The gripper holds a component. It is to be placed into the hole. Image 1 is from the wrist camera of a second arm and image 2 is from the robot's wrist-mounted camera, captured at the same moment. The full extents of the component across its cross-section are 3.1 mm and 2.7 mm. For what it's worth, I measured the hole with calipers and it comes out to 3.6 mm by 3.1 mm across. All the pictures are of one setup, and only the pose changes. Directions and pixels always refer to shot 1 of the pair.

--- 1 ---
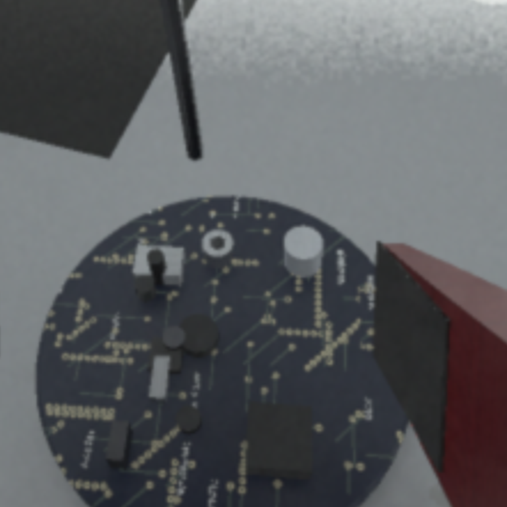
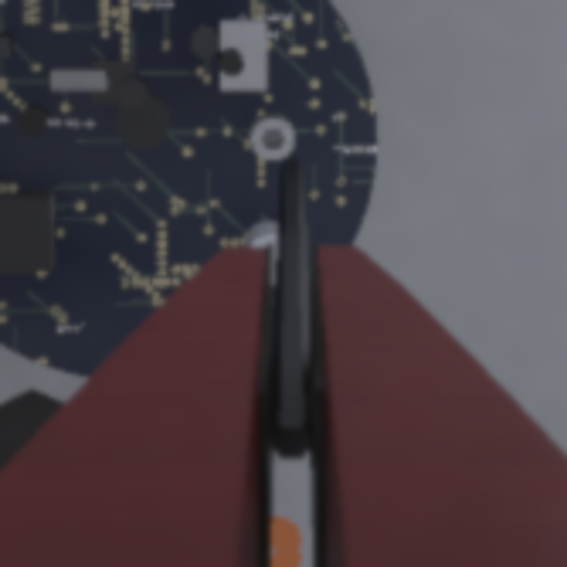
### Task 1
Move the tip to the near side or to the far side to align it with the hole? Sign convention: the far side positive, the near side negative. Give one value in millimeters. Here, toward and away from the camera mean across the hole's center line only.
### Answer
-1.0

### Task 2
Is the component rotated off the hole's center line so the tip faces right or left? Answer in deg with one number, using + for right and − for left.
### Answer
1

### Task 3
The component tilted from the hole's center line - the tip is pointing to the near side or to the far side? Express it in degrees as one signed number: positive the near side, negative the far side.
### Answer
-4

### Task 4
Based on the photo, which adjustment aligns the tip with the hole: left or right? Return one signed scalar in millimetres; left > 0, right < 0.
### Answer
-2.1

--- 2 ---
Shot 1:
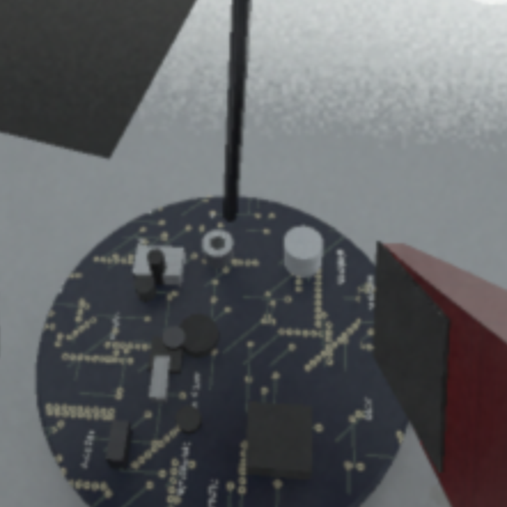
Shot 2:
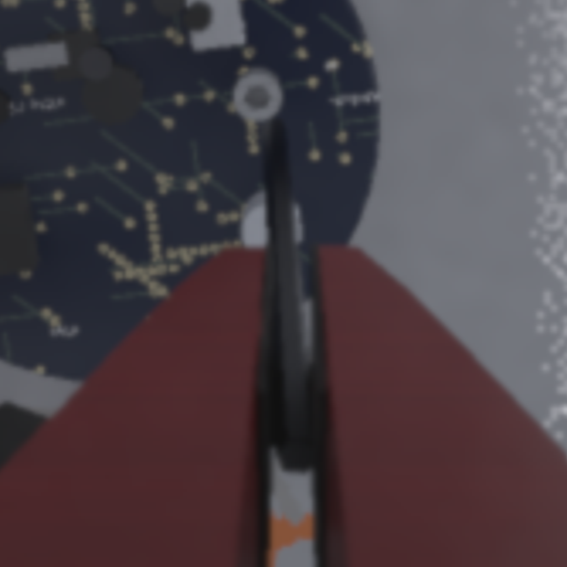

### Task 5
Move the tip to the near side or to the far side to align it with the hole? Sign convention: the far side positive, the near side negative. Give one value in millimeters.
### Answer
-1.3

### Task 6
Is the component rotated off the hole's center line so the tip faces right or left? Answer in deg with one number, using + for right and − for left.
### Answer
-5

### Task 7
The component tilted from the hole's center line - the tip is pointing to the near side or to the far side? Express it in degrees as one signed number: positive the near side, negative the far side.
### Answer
-1

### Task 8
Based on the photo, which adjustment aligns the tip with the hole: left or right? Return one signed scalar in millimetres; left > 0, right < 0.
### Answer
3.0
